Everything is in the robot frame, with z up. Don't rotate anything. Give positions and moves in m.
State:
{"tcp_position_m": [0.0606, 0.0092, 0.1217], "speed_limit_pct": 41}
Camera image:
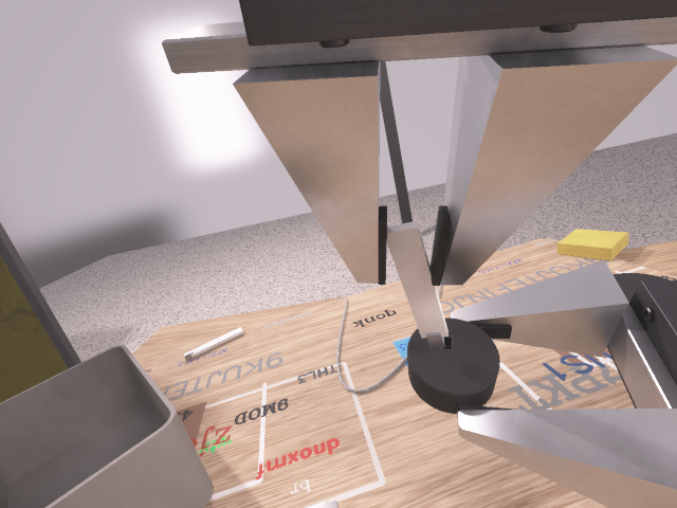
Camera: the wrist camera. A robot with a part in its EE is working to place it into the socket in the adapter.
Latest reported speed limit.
41%
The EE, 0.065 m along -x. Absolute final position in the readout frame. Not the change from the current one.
[-0.0044, 0.0092, 0.1217]
